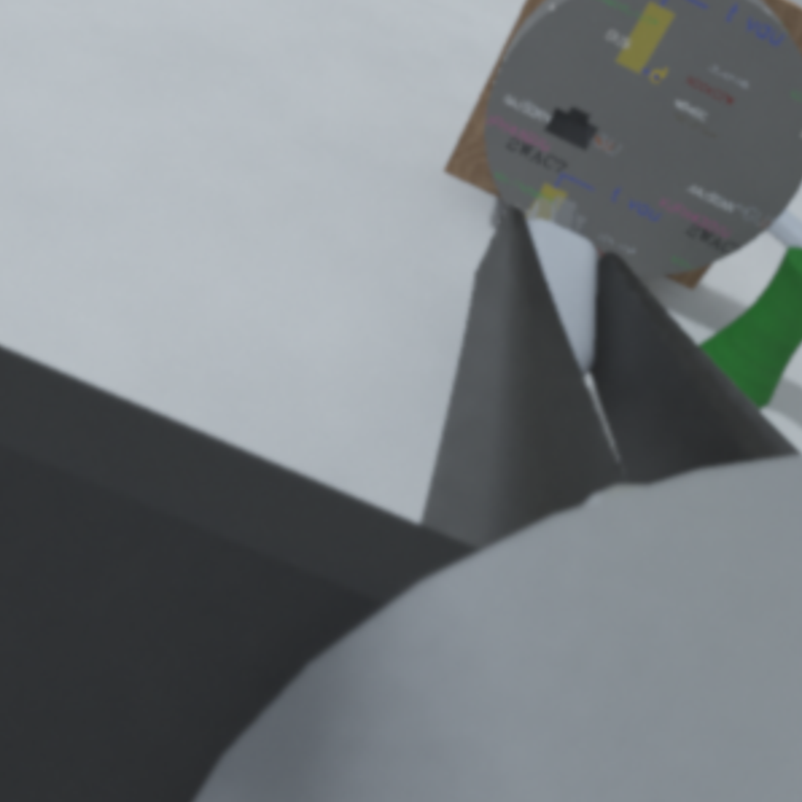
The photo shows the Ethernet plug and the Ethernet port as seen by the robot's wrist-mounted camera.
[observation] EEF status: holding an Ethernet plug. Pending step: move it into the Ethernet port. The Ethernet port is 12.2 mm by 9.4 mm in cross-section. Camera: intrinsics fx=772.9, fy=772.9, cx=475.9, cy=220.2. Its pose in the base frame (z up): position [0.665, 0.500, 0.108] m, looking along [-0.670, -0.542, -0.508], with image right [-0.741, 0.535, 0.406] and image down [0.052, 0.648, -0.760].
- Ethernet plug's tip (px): (556, 217)
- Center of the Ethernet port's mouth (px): (571, 129)
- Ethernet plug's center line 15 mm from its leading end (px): (552, 253)
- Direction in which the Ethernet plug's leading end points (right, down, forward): [0.15, -0.49, 0.86]
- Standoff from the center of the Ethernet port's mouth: 30.5 mm
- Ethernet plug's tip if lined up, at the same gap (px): (565, 184)
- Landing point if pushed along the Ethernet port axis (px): (563, 160)
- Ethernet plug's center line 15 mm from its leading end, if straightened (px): (552, 253)

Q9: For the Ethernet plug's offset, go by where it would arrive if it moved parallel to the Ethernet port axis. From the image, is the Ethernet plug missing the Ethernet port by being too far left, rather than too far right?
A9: Yes

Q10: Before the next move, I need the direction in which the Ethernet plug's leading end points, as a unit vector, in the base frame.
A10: [-0.71, -0.70, 0.00]

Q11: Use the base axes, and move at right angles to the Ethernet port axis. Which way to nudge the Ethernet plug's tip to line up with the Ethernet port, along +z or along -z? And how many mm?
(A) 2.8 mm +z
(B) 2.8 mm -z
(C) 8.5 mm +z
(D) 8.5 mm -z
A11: C

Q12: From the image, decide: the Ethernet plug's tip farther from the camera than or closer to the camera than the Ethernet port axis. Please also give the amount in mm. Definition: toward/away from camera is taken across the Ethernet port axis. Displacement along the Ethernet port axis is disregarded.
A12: 8.7 mm farther

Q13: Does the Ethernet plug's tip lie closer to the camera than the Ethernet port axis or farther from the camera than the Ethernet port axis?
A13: Farther

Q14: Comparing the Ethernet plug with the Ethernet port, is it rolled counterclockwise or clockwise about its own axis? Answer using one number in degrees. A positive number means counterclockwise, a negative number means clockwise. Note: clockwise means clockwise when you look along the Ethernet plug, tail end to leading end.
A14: 0

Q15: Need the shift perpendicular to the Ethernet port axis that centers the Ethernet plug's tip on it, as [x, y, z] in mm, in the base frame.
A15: [1.6, -1.6, 8.5]
